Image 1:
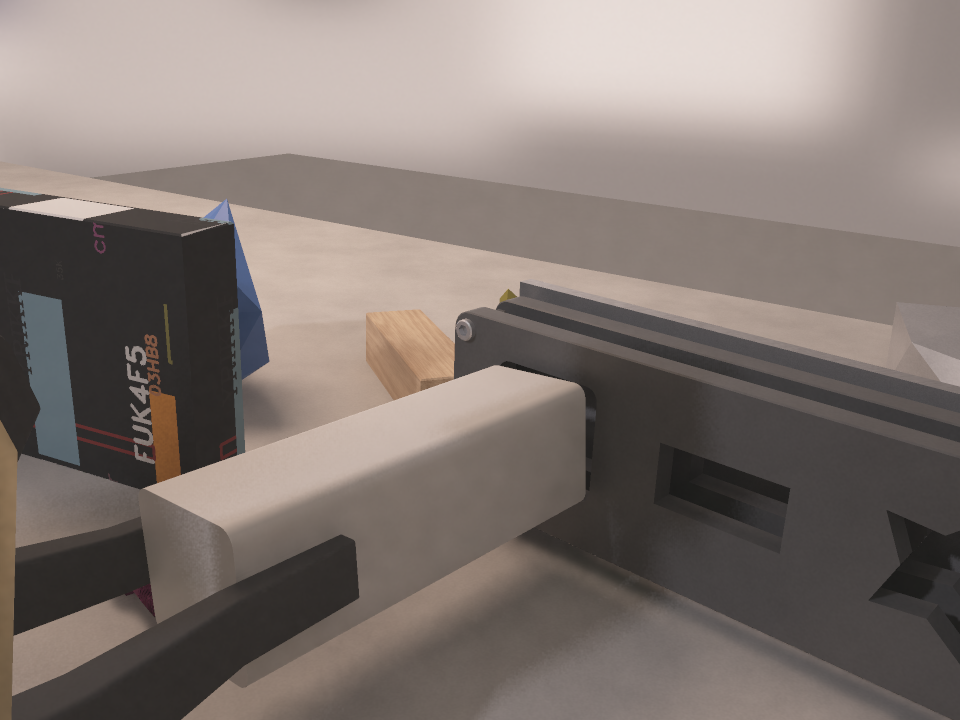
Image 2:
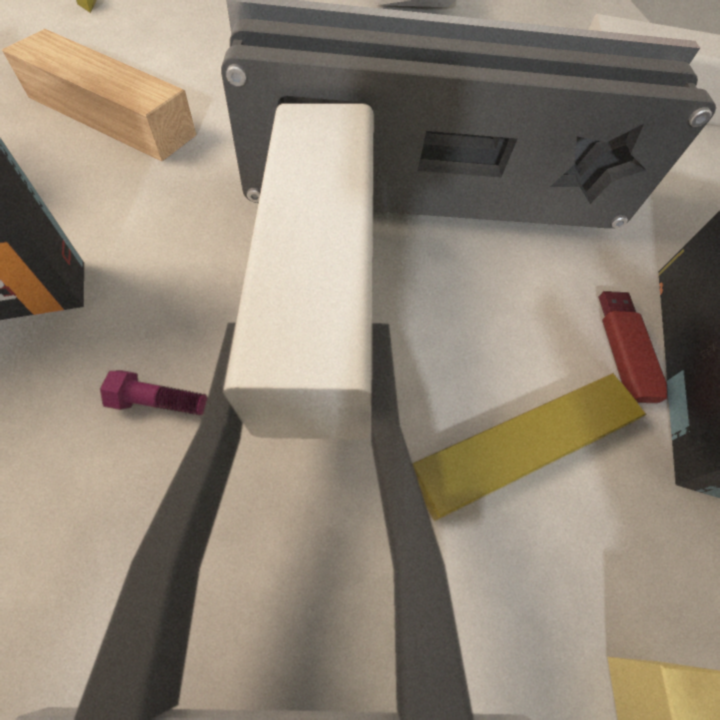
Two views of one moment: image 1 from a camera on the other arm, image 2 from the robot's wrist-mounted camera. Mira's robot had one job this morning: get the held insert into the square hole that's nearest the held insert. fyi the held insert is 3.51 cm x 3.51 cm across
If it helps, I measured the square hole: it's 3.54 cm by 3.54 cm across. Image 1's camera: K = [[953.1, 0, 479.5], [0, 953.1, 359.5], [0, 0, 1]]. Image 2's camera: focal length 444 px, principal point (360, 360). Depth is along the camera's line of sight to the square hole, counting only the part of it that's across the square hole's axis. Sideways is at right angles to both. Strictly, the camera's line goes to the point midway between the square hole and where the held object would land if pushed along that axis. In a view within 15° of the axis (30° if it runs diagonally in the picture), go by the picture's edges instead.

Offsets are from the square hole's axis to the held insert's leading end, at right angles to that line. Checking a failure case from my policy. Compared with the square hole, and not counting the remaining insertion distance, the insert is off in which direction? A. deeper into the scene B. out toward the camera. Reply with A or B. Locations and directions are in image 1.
B
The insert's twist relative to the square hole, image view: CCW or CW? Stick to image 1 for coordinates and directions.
CCW
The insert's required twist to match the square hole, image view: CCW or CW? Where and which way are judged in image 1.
CW
